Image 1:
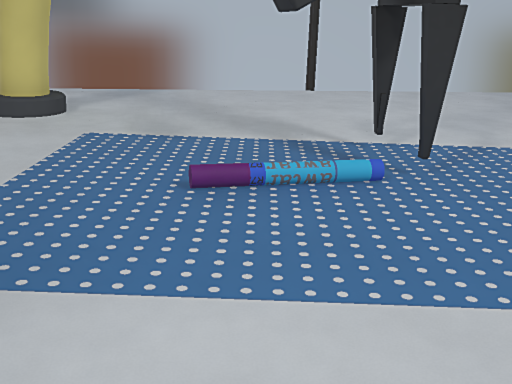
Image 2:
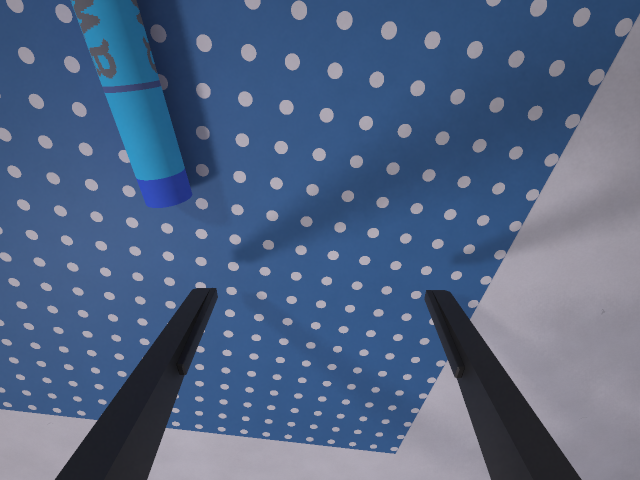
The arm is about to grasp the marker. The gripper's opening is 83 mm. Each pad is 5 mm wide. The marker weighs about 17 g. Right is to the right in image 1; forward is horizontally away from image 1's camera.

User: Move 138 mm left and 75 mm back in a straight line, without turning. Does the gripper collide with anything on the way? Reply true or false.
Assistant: true
